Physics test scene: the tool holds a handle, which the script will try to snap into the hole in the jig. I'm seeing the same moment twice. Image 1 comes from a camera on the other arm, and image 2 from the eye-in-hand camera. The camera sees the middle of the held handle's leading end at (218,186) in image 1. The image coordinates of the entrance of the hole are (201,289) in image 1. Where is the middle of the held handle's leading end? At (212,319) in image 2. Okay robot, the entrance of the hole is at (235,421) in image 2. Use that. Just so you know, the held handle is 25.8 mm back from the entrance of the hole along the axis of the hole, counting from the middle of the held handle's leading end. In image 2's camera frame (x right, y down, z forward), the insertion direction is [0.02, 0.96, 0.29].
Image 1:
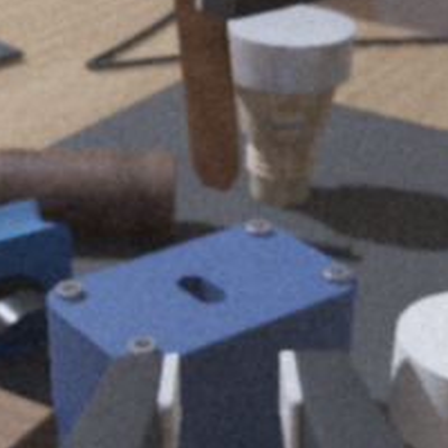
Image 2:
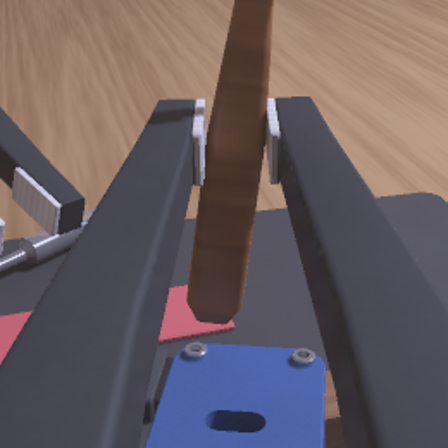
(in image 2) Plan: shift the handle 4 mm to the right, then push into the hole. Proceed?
No. Tilt the handle's top 8 degrees to the left, pivoting on its lower end. Roll it 8 degrees clockwise, as seen from its top. Then make that move, and push it straight in.
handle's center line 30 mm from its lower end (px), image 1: (203,36)
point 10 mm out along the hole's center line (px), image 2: (234,382)
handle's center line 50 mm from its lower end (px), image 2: (241,99)
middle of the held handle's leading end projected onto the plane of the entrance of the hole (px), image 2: (215,420)
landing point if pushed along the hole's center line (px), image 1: (214,297)
